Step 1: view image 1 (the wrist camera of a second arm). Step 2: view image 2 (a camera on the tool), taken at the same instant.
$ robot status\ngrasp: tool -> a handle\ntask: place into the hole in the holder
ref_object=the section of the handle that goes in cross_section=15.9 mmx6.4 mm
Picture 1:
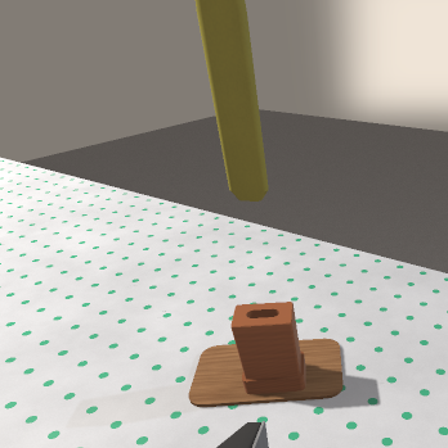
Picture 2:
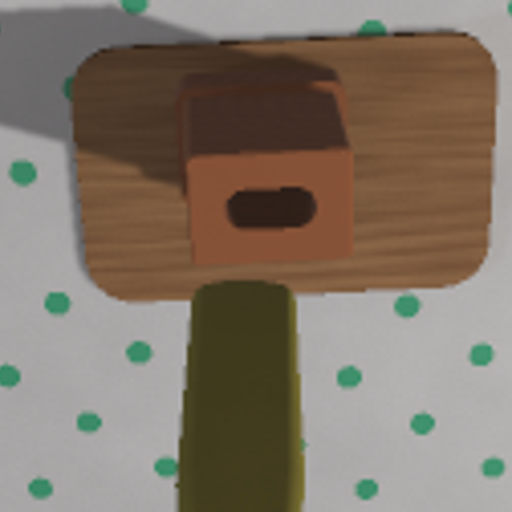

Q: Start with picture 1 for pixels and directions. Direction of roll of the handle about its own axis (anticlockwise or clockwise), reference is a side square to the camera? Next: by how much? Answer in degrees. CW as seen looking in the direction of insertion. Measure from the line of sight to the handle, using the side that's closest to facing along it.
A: Clockwise, 11°
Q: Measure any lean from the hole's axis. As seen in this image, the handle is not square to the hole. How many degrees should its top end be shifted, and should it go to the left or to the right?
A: 2 degrees, to the left
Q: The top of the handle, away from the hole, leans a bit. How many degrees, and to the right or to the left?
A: 2° to the right
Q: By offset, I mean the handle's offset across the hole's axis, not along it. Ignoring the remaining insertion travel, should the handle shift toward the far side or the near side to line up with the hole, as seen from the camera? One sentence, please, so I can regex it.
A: It should shift toward the far side.
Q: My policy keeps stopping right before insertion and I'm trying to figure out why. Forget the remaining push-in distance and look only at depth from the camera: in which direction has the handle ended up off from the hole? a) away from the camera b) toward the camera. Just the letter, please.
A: b
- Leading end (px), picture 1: x=250, y=199
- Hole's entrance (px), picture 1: x=262, y=313
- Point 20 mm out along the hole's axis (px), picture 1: x=255, y=279
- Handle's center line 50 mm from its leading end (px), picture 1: x=226, y=42
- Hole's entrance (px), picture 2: x=270, y=208
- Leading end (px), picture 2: x=243, y=292
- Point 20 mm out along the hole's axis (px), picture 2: x=276, y=249
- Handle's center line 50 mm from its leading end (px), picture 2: x=241, y=455
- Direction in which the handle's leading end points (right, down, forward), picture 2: [0.01, -0.54, 0.84]
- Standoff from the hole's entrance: 61.2 mm
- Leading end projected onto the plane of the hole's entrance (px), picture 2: x=232, y=157
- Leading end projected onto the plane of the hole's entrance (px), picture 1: x=274, y=323
